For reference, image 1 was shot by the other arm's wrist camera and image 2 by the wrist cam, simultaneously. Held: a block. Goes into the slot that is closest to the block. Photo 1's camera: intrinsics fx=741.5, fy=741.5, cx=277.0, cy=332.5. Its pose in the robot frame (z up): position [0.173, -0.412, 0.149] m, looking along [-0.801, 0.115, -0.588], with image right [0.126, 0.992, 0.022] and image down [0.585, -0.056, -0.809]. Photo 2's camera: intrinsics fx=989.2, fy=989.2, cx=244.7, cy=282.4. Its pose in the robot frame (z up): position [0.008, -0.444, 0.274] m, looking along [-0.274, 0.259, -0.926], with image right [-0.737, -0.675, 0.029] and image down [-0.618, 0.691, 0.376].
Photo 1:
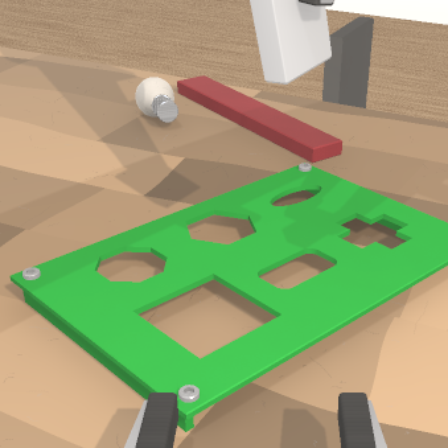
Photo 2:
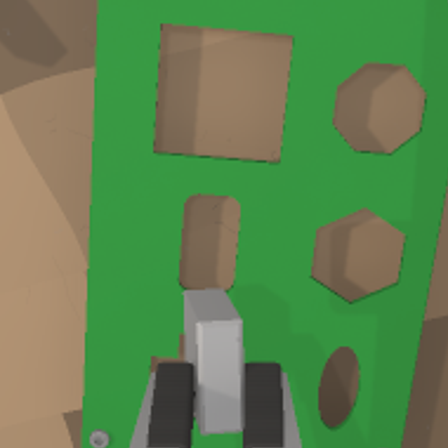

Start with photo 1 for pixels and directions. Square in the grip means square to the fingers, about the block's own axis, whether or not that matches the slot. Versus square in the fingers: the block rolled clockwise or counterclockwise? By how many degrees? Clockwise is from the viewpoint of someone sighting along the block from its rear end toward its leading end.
1 degree counterclockwise
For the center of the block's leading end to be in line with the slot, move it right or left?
right
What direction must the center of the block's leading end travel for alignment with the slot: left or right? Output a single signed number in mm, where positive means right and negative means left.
2.2
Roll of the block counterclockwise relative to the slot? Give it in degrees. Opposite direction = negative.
5
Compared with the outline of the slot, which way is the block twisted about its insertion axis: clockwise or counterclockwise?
It's twisted counterclockwise.
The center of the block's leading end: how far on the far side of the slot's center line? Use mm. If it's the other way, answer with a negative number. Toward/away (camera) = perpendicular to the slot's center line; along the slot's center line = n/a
-3.9
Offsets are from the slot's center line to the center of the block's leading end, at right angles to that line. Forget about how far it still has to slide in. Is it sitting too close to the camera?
Yes
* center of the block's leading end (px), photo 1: (299, 70)
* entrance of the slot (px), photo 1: (297, 267)
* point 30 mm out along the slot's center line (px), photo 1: (301, 191)
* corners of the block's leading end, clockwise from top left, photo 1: (267, 82), (311, 57), (330, 58), (286, 85)
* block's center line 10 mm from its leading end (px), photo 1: (294, 36)
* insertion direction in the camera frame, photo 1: [-0.02, 0.81, 0.59]
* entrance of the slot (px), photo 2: (209, 245)
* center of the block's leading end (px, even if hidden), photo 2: (204, 339)
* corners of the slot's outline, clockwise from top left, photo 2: (184, 192), (242, 197), (232, 295), (177, 291)
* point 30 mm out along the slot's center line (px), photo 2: (208, 285)
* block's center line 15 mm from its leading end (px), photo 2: (213, 360)
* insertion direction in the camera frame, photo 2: [-0.03, -0.38, 0.93]
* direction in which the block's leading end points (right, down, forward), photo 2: [-0.16, -0.23, 0.96]
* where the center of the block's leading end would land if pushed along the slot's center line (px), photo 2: (206, 230)
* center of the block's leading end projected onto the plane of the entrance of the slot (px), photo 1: (291, 273)
